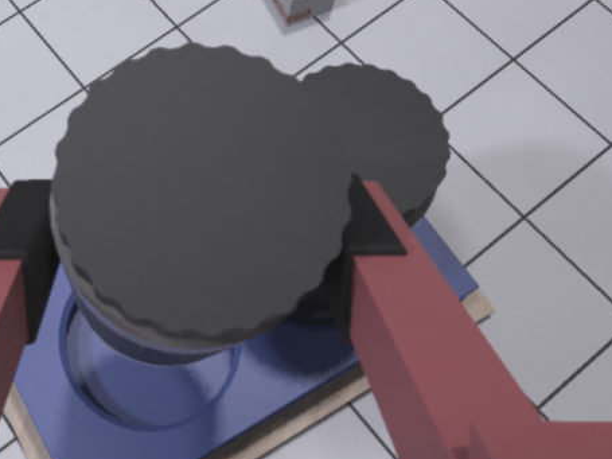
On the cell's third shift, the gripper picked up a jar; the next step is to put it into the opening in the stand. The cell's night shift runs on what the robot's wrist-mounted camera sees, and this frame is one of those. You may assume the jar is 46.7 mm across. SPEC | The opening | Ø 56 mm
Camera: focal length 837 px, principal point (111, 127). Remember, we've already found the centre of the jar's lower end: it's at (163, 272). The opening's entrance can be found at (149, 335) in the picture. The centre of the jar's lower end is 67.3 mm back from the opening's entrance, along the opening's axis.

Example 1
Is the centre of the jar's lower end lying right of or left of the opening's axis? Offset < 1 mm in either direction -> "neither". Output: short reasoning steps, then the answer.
Leading end at (163, 272), opening at (149, 335)
Gap along the axis ≈ 67.3 mm
Pushed straight in, it lands at (163, 333)
Its miss has a component of 14.4 px right
Scale that way ≈ 3.06 px/mm
Offset = 14.4 / 3.06 = 4.7 mm
=> Right
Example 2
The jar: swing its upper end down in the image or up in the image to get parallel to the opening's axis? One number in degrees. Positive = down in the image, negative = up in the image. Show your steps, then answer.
Leading end at (163, 272)
50 mm back along its center line: (178, 236)
If it were straight, that would be at (163, 199)
The difference has a component of 36.0 px down in the image
At about 4.7 px/mm, that's 36.0 / 4.7 = 7.7 mm
Its upper end leans asin(7.7 / 50) = 9° that way, so its leading end points up in the image
=> -9
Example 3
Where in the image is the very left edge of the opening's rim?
(64, 336)
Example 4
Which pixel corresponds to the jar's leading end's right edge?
(246, 271)
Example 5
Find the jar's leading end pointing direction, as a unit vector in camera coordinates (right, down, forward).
[0.00, 0.31, 0.95]
